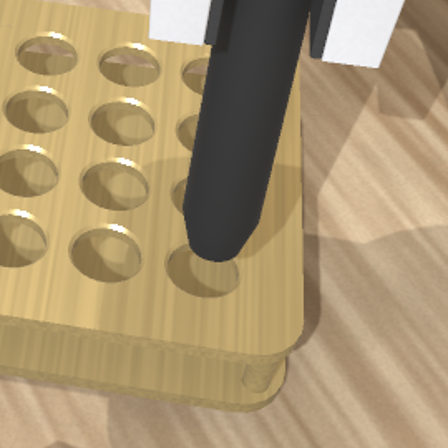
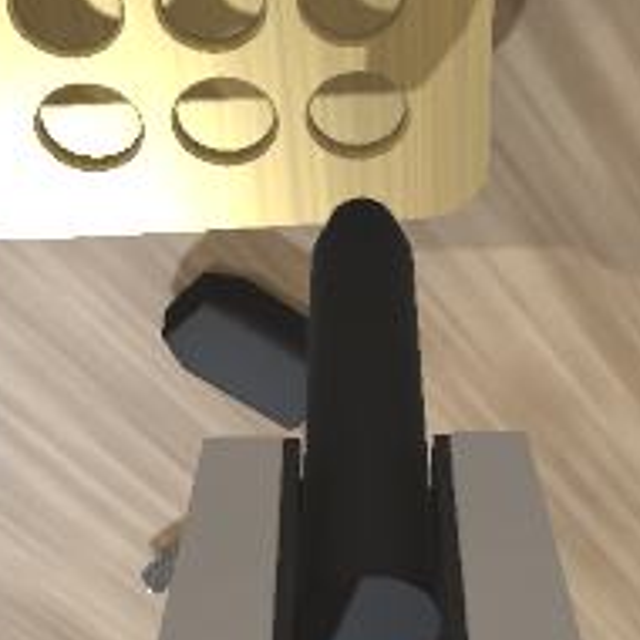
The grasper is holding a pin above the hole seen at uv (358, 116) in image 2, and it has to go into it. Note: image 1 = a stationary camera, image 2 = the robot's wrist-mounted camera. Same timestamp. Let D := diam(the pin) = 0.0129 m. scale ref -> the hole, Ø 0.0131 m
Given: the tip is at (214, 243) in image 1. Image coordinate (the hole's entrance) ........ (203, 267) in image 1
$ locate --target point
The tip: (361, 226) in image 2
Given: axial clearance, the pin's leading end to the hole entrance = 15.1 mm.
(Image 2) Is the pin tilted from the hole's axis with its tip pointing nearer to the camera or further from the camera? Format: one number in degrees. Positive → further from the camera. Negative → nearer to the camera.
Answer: 5
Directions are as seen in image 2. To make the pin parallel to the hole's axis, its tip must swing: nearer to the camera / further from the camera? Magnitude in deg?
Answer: Nearer, 5°
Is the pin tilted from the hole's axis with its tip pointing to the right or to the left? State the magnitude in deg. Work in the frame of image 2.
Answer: Right, 1°
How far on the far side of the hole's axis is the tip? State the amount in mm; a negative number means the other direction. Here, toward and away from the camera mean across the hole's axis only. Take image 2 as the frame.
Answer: 7
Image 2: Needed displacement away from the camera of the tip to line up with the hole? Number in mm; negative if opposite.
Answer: -7
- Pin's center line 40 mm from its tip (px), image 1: (253, 56)
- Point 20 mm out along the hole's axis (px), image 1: (222, 194)
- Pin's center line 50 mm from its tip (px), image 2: (367, 499)
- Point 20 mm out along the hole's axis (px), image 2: (364, 204)
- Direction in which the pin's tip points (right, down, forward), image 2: [-0.08, -0.56, 0.82]
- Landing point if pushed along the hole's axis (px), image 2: (357, 160)
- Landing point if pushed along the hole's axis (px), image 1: (199, 297)
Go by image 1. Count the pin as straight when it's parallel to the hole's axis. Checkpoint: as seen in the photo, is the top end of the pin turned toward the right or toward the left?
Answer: left
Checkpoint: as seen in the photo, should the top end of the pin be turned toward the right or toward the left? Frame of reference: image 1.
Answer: right
